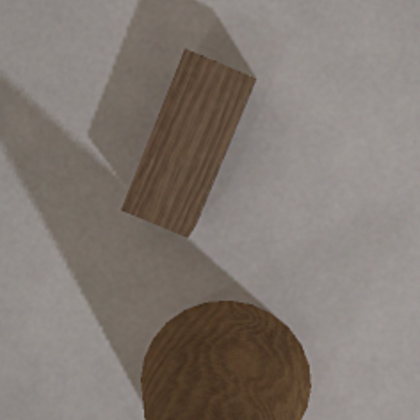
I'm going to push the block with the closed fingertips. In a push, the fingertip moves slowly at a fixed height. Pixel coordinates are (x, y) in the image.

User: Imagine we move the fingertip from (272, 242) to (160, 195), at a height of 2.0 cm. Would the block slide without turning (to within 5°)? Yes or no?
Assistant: No
